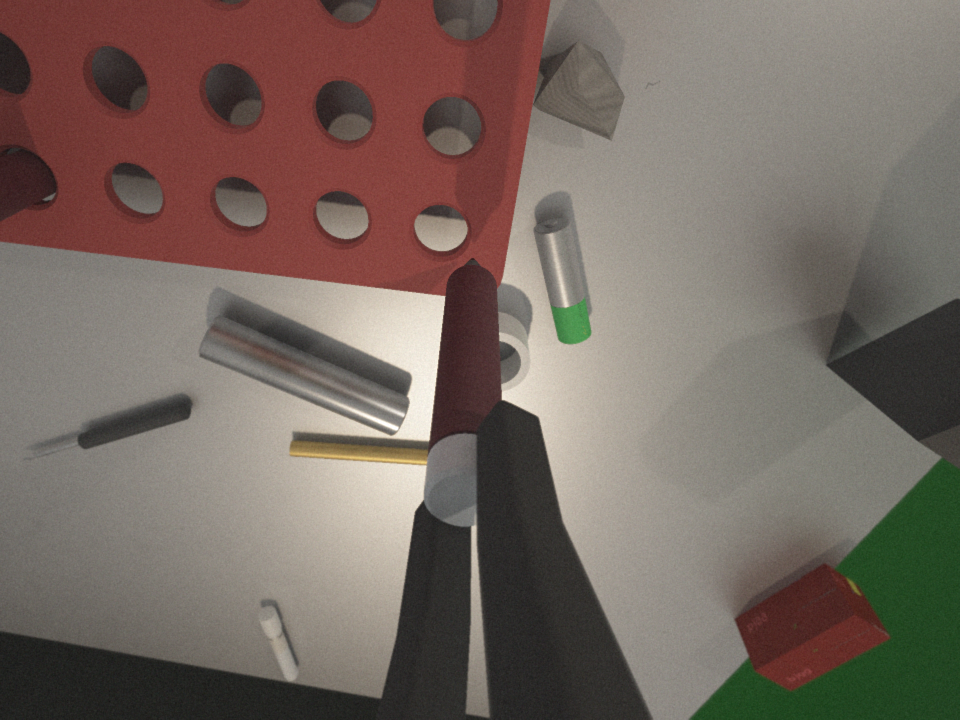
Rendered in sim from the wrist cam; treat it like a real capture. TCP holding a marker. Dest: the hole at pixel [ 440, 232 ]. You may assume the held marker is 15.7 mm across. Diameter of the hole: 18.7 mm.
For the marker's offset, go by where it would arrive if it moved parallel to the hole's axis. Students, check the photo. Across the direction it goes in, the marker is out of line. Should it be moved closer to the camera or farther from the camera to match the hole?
Closer

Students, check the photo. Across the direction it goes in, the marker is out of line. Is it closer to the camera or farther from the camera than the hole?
Farther

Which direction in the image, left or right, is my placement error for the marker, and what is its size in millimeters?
Right, 11.7 mm

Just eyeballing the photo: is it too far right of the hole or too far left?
It's too far right.

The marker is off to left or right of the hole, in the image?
Right
